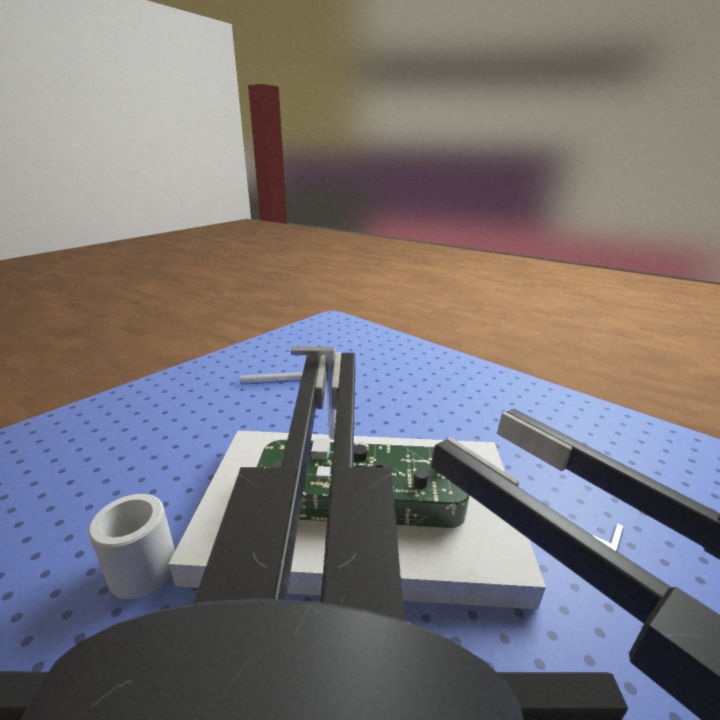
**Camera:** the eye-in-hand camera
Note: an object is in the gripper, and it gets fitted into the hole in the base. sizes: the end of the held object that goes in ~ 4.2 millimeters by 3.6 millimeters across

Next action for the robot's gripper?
Turn the object 3° clockwise, as seen from its top. Move the object 22 mm to the right and 11 mm toward the viewer. Then guide it straight in.

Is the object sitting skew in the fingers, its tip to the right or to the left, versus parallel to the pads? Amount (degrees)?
0°

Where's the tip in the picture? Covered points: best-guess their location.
[333, 437]

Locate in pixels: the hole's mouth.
[379, 467]

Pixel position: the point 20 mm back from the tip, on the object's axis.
[331, 402]

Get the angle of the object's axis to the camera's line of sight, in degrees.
51°

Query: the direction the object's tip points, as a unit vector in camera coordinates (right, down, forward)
[0.00, 0.87, 0.48]

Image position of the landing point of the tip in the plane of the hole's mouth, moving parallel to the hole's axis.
[333, 452]

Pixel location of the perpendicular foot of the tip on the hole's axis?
[380, 452]
